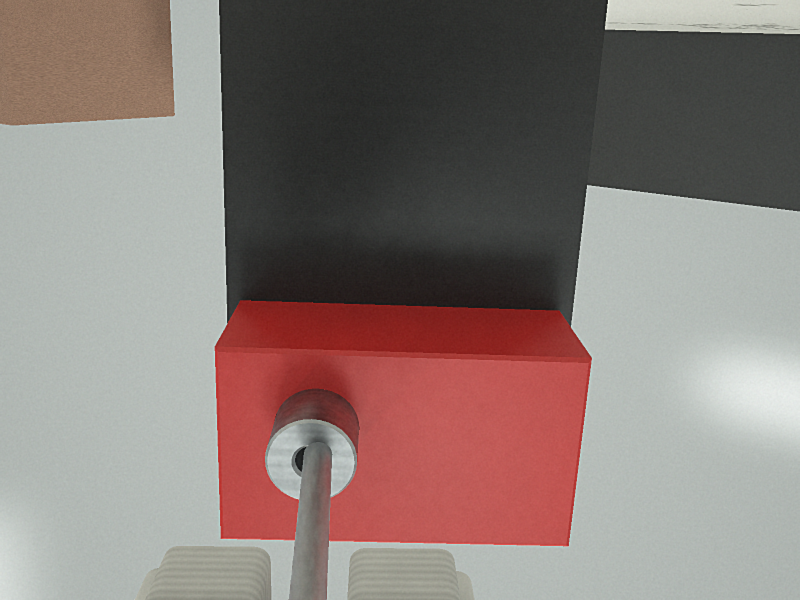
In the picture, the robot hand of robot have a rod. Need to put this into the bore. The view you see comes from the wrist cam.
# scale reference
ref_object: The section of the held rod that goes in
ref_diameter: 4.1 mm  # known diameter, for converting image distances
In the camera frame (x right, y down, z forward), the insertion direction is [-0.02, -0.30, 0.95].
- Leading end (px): (318, 454)
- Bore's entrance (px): (310, 462)
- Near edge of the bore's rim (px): (313, 448)
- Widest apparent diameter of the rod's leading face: 28 px
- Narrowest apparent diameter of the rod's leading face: 25 px
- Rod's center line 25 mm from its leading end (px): (310, 567)
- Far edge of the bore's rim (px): (308, 476)
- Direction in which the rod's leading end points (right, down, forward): [-0.06, -0.33, 0.94]

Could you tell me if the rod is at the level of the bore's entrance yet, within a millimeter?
Yes
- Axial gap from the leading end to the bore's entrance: 0.2 mm
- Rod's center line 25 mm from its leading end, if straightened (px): (301, 561)
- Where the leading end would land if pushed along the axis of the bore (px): (318, 453)

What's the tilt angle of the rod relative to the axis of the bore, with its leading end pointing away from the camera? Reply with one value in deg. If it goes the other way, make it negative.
-1

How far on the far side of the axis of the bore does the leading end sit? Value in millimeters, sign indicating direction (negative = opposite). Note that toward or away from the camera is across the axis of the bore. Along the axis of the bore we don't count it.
-1.6

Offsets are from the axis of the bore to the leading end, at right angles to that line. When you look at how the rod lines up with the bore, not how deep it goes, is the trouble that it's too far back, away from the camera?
No

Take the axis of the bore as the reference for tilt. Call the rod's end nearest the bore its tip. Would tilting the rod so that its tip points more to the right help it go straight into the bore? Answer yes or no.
yes

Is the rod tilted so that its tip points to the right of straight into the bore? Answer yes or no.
no
